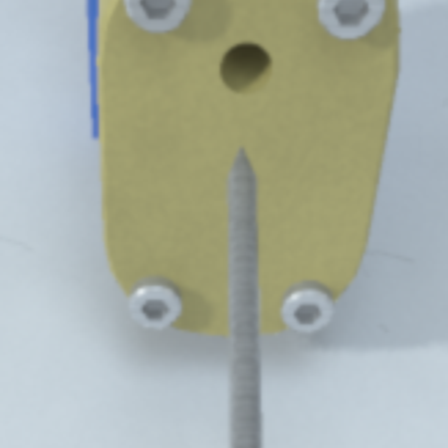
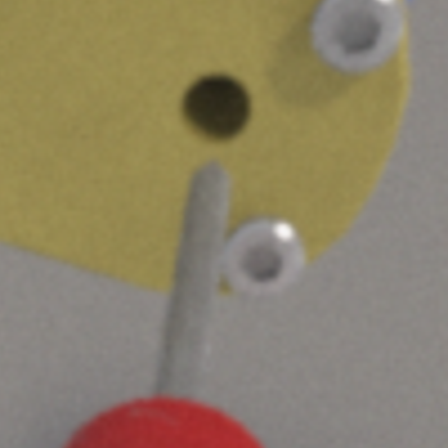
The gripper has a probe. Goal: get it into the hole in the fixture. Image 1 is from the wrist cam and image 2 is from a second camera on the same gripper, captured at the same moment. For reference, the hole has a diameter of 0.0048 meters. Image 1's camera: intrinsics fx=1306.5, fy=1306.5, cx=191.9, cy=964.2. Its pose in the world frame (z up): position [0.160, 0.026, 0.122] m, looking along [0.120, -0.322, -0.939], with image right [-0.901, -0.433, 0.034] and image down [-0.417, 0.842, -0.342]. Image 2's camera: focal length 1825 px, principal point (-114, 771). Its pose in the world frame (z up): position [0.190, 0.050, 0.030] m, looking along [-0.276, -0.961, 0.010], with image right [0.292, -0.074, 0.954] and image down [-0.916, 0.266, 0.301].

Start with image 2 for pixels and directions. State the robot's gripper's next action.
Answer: It's lined up and straight, so push it straight in.
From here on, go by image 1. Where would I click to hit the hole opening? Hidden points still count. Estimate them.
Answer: (246, 68)
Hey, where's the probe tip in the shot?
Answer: (241, 148)
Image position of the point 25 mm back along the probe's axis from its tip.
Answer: (245, 371)
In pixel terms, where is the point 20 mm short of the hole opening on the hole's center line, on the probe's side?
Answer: (249, 233)
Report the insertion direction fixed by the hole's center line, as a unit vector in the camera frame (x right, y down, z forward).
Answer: [0.00, -0.94, 0.34]
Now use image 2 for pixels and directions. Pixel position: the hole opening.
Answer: (215, 109)
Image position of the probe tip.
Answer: (213, 161)
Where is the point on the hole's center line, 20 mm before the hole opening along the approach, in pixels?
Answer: (196, 232)
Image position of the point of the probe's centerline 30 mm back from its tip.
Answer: (179, 389)
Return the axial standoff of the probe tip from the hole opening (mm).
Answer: 10.3 mm
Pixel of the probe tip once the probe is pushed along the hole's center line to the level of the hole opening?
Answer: (222, 102)
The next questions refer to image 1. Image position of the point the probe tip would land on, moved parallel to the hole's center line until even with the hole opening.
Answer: (239, 65)
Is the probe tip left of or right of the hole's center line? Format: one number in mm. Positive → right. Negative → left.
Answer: -0.6
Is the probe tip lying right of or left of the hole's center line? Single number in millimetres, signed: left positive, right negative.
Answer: 0.6
